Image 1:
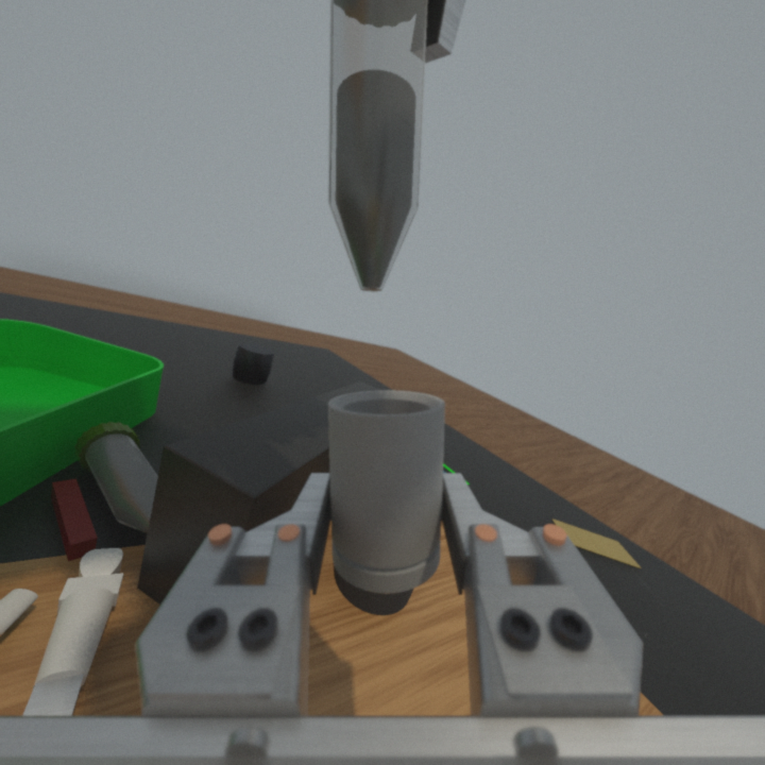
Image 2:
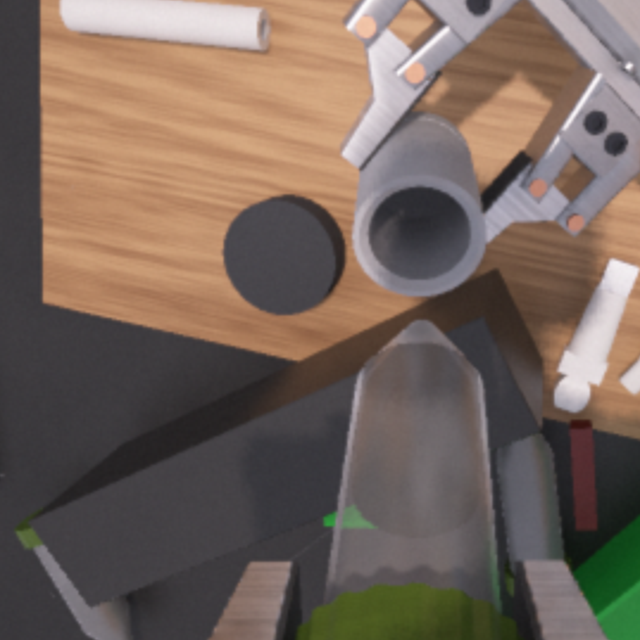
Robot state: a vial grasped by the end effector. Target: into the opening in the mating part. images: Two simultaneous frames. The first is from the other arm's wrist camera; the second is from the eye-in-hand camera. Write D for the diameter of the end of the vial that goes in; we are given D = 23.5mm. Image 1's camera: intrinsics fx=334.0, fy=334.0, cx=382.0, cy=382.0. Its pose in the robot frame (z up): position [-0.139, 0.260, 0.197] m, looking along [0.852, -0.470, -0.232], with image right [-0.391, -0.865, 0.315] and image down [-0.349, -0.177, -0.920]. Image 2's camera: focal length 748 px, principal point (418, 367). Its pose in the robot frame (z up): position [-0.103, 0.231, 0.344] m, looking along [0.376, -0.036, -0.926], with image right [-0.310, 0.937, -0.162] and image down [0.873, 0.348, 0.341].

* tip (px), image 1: (371, 289)
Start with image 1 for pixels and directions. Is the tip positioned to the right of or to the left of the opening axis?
left
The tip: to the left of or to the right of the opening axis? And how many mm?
4.0 mm left
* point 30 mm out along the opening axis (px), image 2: (422, 305)
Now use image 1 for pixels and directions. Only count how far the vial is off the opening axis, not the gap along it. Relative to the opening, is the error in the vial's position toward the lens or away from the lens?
Away from the lens
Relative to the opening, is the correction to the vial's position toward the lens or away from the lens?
Toward the lens
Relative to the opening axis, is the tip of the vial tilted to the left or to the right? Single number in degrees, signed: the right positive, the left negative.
-2
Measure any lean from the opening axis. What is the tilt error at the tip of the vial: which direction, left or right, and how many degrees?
Left, 2°
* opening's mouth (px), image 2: (419, 238)
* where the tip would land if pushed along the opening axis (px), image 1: (371, 397)
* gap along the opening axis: 29.9 mm
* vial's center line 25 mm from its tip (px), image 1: (374, 191)
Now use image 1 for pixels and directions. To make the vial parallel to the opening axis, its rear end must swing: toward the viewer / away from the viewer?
toward
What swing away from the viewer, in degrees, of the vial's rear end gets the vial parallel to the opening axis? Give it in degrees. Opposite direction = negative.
-2
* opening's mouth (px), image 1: (386, 401)
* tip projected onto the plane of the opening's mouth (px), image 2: (418, 262)
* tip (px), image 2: (421, 331)
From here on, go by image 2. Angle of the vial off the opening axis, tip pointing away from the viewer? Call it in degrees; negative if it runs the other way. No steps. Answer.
0
